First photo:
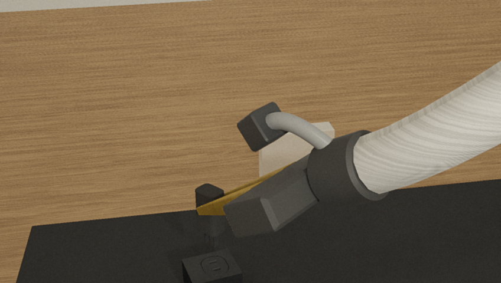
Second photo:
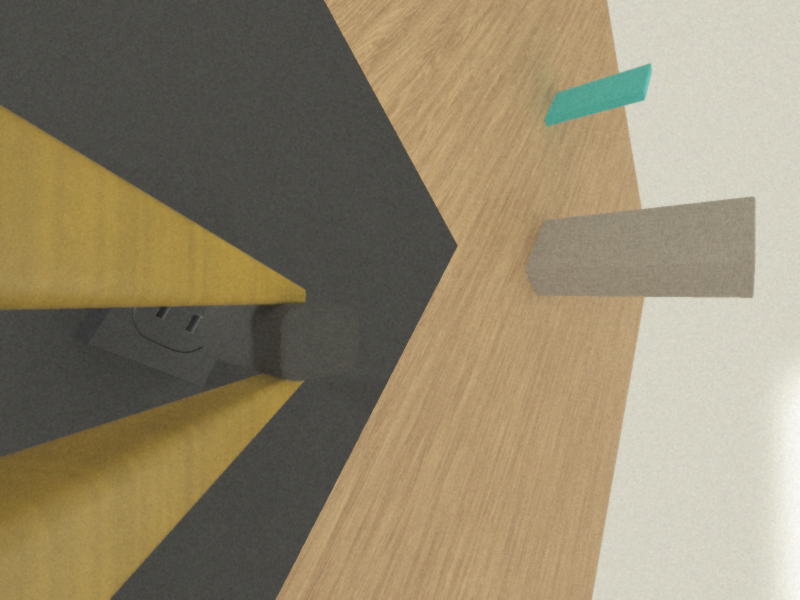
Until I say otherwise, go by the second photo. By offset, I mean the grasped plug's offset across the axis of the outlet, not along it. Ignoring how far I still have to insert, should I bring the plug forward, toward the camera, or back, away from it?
I should bring it forward.
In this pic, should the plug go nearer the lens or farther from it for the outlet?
Nearer
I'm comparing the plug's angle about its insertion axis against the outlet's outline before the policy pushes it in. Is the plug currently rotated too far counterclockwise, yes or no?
Yes.
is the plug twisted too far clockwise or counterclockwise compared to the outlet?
counterclockwise
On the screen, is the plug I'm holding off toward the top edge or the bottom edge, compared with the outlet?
bottom
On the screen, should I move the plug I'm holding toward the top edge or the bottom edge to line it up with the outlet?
top
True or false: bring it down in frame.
False
